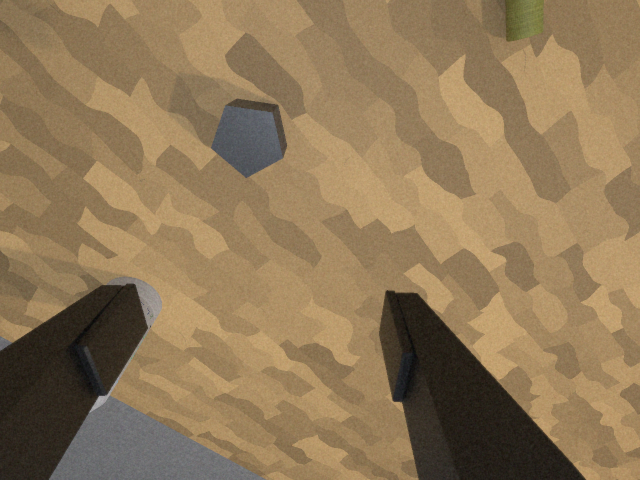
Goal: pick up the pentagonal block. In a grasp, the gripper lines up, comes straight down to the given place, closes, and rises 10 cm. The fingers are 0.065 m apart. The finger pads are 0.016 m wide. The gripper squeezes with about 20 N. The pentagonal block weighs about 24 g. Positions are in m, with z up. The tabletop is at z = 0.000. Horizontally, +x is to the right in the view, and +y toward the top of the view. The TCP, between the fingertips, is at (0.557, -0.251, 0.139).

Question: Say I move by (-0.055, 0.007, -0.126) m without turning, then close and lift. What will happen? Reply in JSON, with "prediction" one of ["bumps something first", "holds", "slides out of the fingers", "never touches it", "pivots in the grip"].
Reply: {"prediction": "bumps something first"}

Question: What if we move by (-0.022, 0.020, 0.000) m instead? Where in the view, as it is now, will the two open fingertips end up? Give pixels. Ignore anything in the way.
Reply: (29, 242) and (297, 250)

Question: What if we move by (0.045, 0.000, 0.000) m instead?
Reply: (308, 306) and (545, 312)

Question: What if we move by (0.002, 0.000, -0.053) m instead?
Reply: (207, 220) and (366, 224)

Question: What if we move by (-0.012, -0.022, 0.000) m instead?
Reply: (121, 362) and (336, 367)
